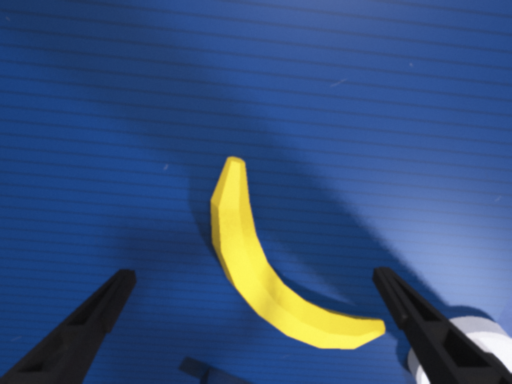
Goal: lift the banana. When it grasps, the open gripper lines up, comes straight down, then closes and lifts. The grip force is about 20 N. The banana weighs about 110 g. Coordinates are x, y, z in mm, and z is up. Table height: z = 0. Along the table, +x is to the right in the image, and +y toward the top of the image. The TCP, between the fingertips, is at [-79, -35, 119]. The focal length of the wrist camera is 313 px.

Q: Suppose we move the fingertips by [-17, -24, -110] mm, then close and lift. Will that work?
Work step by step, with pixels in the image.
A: Open fingertips: [170, 204] and [288, 203]
Their height above the table: 9 mm
Way in: clear.
The fingers overlap it by 15 mm from their tips.
Width at the pads: 27 mm
Once gripped, the pads press on it about 5° from head-on.
Weight: about 110 g
Center of mass: [279, 286], 78 mm horizontally from the middle of where it's gripped
The pads can hold that.
Answer: Yes
